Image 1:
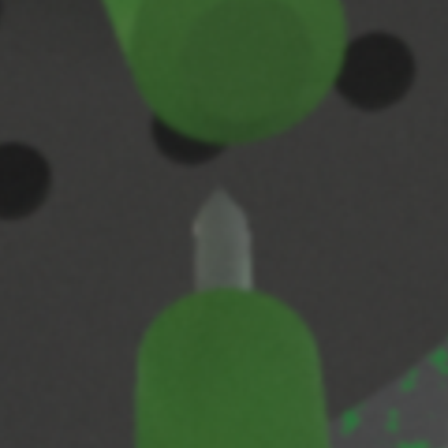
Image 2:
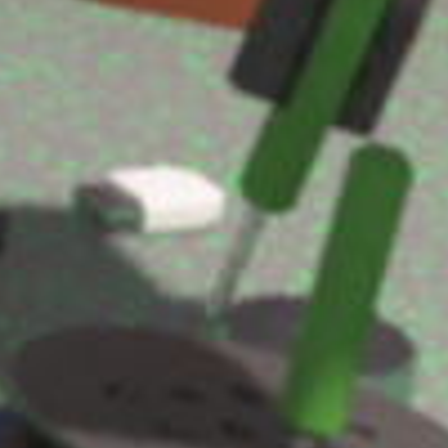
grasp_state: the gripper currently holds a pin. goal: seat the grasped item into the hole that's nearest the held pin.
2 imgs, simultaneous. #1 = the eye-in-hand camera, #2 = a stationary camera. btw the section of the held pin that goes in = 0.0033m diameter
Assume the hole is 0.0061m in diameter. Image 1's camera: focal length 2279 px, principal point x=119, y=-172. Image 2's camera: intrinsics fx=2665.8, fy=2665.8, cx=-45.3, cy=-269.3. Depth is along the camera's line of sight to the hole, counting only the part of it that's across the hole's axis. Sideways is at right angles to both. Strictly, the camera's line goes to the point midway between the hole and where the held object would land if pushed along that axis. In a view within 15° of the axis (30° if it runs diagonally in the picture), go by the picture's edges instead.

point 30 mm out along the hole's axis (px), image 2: x=234, y=219
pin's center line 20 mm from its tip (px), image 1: x=226, y=343
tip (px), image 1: x=219, y=191
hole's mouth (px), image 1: x=193, y=126
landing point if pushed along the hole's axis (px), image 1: x=187, y=118
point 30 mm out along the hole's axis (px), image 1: x=280, y=329
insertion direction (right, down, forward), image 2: [-0.26, 0.96, 0.10]
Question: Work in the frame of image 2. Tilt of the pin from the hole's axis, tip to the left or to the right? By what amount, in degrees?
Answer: 8° left
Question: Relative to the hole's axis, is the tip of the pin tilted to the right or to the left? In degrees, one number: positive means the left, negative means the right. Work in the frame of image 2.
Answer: 8
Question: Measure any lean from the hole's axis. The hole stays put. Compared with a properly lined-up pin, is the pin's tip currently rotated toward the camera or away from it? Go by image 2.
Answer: The tip is rotated 5° toward the camera.
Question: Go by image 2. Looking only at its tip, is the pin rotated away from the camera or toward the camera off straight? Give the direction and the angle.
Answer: Toward the camera, 5°
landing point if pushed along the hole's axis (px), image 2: x=188, y=396
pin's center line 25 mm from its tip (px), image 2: x=270, y=184
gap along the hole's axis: 12.2 mm
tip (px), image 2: x=208, y=325
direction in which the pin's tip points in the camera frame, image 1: [0.02, -0.29, 0.96]
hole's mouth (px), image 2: x=184, y=394
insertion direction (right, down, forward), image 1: [-0.14, -0.27, 0.95]
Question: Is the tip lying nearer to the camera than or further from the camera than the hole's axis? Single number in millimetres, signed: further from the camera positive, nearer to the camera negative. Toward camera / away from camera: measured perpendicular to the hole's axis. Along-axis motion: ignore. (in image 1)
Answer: -0.8
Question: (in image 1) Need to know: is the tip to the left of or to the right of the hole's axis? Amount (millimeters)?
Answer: 0.1 mm left
